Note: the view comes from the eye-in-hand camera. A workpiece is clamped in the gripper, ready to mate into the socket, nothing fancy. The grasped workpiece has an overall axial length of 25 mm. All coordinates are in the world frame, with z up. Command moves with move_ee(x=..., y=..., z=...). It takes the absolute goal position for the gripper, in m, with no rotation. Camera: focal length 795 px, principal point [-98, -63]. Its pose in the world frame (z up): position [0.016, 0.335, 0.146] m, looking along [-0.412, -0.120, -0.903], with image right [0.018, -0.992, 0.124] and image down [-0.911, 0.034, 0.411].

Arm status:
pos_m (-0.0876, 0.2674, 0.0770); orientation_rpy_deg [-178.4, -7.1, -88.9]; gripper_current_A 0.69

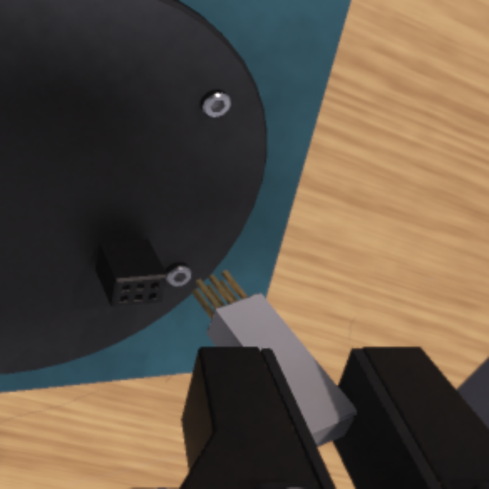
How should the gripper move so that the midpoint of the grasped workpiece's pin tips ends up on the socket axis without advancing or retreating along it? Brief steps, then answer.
Now at (-0.0876, 0.2674, 0.0770)
Move by (-0.0082, 0.0080, 0.0000)
x: -0.0876 - 0.0082 = -0.0958
y: 0.2674 + 0.0080 = 0.2754
z: 0.0770 + 0.0000 = 0.0770
Answer: move_ee(x=-0.0958, y=0.2754, z=0.0770)
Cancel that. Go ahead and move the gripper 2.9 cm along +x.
move_ee(x=-0.0586, y=0.2674, z=0.0770)
